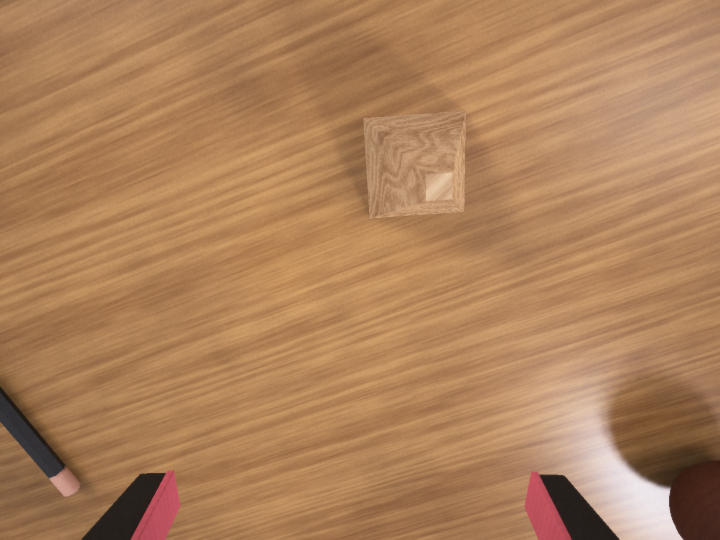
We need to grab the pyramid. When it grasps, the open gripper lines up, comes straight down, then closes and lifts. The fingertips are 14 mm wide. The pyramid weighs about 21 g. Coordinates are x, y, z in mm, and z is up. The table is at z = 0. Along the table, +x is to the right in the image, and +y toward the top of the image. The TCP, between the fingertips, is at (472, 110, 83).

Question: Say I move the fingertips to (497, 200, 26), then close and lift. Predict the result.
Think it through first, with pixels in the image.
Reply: Open fingertips: (276, 147) and (570, 151)
Their height above the table: 26 mm
Way in: clear.
The fingers overlap it by 26 mm from their tips.
Width at the pads: 23 mm
Once gripped, the pads press on it about 20° from head-on.
Weight: about 21 g
Center of mass: (421, 171), 7 mm horizontally from the middle of where it's gripped
The pads can hold that.
Answer: It's held firmly, and lifts cleanly.
